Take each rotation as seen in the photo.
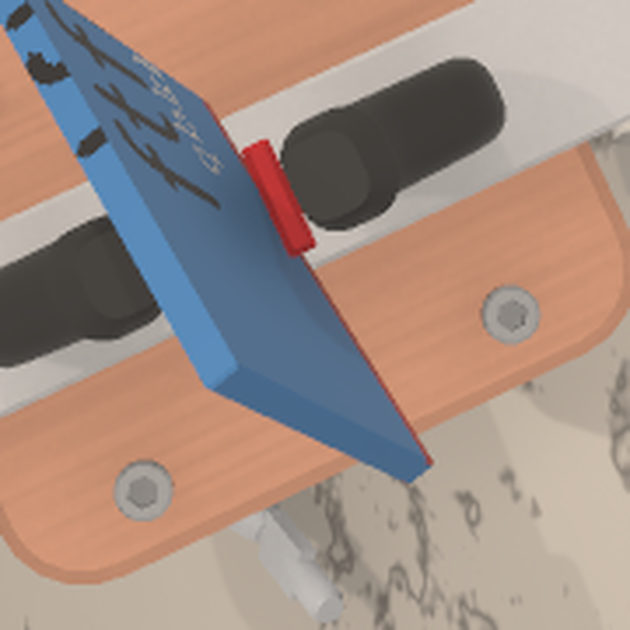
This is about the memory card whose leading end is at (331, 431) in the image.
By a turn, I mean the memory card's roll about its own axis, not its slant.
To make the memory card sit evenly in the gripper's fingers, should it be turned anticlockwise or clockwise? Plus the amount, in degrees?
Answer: clockwise, 17 deg
